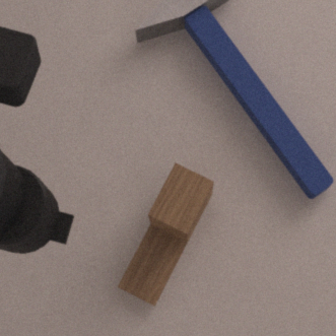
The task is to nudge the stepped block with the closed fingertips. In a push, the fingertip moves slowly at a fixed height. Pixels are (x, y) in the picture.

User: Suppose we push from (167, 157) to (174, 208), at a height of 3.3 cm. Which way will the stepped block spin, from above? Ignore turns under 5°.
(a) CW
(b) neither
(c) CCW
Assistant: a
